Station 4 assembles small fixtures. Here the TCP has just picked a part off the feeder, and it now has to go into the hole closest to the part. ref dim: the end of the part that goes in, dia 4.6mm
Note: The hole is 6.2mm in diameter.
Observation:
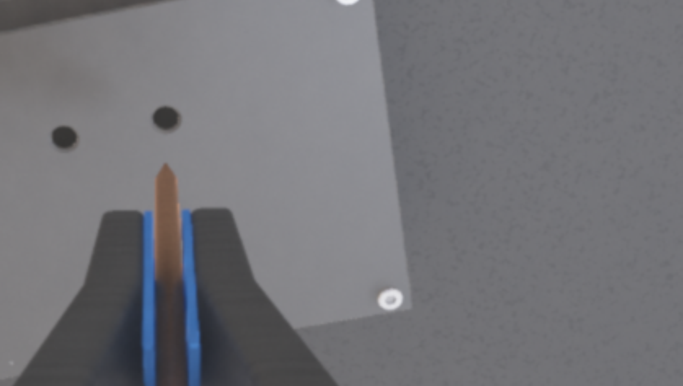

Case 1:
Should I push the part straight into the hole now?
Yes. It's lined up and straight, so slide it straight in.

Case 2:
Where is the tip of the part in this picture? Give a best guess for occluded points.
(165, 164)

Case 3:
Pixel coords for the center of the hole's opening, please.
(165, 119)

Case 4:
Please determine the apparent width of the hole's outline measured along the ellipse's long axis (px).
27

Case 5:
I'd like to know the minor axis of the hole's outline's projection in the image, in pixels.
24

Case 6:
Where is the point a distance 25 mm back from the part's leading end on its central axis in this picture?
(167, 234)

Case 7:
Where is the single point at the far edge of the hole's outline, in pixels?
(166, 131)

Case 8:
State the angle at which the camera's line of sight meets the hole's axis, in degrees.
27.0

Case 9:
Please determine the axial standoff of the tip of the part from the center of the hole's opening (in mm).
19

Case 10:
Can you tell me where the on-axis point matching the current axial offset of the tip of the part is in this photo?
(167, 162)

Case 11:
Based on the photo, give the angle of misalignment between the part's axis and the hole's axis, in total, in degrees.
0.1
